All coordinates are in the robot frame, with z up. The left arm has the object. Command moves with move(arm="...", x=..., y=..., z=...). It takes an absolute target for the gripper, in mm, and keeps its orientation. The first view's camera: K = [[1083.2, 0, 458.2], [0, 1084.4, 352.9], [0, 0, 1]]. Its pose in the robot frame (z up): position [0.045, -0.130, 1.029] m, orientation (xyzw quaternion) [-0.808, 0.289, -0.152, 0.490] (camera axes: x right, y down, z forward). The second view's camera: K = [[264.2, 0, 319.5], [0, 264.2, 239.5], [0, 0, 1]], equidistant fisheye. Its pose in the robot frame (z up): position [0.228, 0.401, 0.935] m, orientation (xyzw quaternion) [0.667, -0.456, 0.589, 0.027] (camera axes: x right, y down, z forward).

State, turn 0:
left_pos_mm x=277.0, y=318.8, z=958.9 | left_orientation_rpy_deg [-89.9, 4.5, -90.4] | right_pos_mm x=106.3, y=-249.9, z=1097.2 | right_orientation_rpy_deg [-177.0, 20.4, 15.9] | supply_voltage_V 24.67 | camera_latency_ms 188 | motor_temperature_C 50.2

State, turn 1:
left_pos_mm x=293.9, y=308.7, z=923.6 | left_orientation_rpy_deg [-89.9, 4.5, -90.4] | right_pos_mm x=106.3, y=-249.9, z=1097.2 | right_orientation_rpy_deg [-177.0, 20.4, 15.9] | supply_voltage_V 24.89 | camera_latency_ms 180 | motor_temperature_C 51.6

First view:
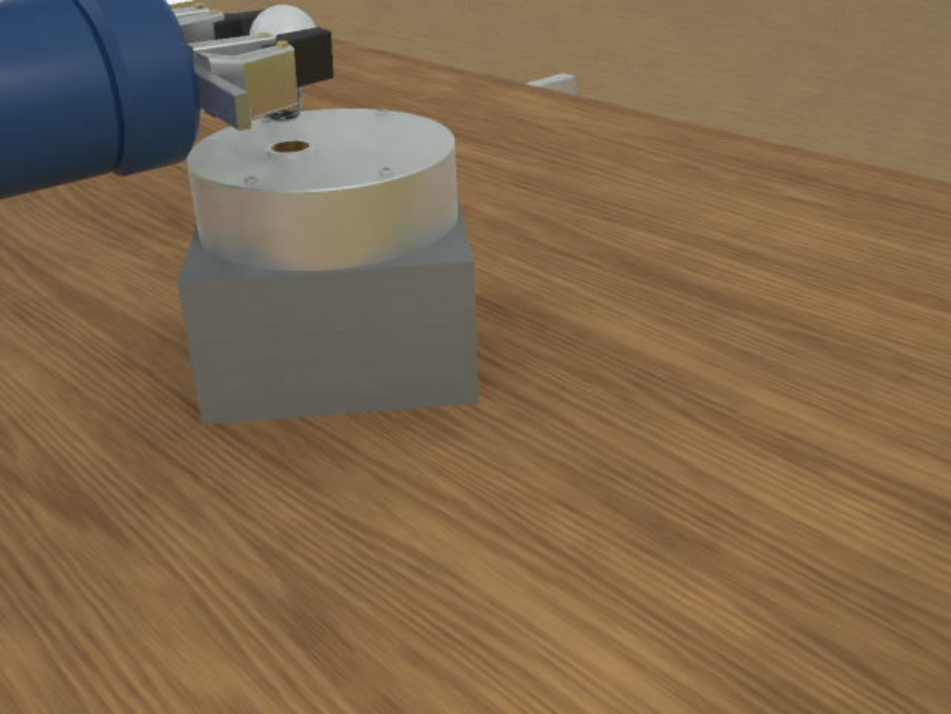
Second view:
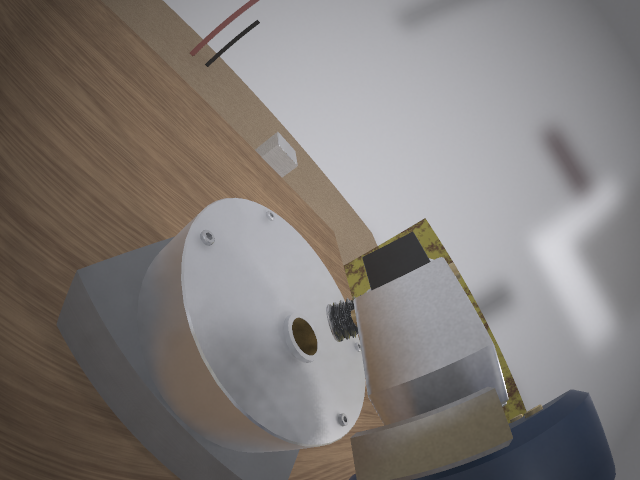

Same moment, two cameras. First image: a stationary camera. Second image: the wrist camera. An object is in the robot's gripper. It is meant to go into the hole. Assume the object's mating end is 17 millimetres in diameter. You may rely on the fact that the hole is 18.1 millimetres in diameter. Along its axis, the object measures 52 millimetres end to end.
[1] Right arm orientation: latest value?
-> [-177.0, 20.4, 15.9]
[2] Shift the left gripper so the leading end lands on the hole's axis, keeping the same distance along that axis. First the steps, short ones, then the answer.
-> Now at x=293.9, y=308.7, z=923.6
Move by x=1.0, y=-2.1, z=0.0
x: 293.9 + 1.0 = 294.9
y: 308.7 - 2.1 = 306.6
z: 923.6 + 0.0 = 923.6
=> move(arm="left", x=294.9, y=306.6, z=923.6)
